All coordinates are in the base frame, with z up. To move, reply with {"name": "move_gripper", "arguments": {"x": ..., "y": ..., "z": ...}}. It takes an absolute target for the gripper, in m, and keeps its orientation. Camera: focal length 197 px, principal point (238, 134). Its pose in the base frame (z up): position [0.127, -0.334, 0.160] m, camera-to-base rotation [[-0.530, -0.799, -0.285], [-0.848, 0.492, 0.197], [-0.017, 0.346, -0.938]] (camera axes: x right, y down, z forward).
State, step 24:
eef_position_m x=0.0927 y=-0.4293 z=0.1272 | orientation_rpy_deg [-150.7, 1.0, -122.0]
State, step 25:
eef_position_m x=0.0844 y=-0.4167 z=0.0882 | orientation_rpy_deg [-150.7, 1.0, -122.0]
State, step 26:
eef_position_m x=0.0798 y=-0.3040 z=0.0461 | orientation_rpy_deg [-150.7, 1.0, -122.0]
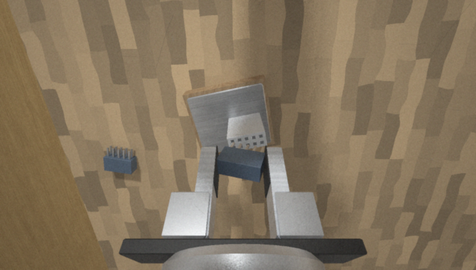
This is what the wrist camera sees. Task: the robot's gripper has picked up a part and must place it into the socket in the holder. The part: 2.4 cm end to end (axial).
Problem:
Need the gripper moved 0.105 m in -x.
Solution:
{"name": "move_gripper", "arguments": {"x": -0.0252, "y": -0.3040, "z": 0.0461}}

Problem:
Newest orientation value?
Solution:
[-150.7, 1.0, -122.0]
